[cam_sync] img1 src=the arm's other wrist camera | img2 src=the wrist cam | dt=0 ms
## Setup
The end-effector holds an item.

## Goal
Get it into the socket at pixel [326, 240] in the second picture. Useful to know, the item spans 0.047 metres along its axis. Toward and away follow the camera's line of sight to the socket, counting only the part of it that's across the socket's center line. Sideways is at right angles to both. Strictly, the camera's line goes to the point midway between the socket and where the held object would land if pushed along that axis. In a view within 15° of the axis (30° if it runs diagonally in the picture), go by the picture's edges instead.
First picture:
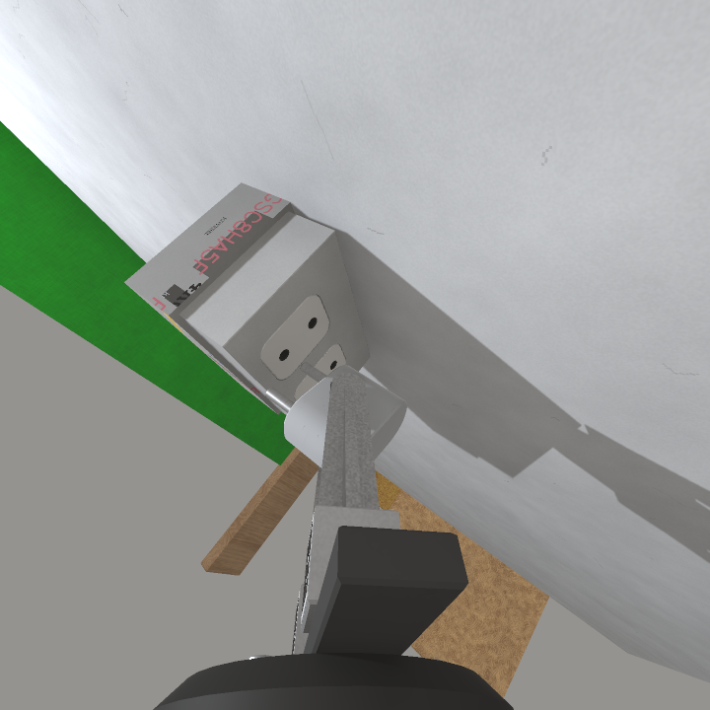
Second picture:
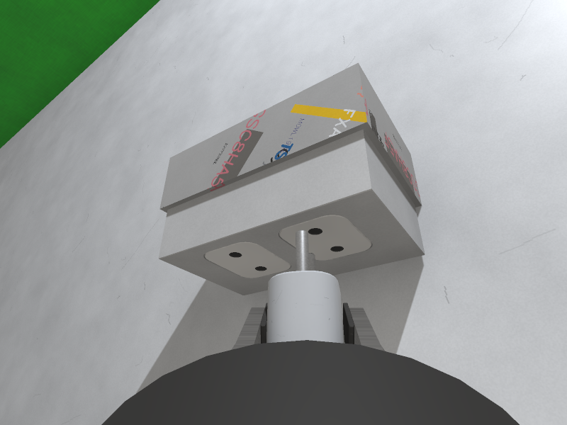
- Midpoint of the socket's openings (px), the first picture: (298, 338)
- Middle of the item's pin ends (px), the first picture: (286, 378)
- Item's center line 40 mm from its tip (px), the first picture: (364, 433)
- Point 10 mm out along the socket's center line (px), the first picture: (315, 349)
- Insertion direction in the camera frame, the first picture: [-0.78, -0.46, 0.42]
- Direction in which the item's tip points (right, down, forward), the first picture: [-0.78, -0.47, 0.41]
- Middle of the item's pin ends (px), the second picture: (305, 243)
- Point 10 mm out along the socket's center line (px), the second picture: (328, 263)
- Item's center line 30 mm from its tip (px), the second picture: (307, 326)
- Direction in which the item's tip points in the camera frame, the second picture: [0.01, -0.86, 0.51]
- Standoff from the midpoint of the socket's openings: 8 mm
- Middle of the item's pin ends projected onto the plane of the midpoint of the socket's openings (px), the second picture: (305, 224)
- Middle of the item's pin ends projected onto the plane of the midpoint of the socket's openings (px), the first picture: (272, 368)
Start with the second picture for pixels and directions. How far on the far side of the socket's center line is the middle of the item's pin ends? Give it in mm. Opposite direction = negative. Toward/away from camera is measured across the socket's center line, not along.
-15
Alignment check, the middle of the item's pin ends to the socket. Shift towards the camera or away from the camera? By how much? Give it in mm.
Away, 15 mm
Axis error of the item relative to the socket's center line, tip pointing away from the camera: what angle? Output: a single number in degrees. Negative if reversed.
0
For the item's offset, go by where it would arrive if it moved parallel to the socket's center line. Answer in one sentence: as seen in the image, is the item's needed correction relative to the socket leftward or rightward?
Its needed correction is rightward.
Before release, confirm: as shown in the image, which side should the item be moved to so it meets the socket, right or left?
Right
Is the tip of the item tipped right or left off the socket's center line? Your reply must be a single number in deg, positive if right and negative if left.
0
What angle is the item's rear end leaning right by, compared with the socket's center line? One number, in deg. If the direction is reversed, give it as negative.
0
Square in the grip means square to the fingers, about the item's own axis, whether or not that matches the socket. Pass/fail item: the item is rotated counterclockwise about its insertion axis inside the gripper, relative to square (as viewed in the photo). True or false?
True
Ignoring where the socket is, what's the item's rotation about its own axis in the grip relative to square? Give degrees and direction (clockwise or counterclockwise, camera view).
8° counterclockwise
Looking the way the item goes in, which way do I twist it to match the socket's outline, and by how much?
Counterclockwise, 22°
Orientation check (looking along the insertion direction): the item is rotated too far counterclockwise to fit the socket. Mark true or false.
False
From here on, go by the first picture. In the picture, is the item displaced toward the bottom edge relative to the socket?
Yes
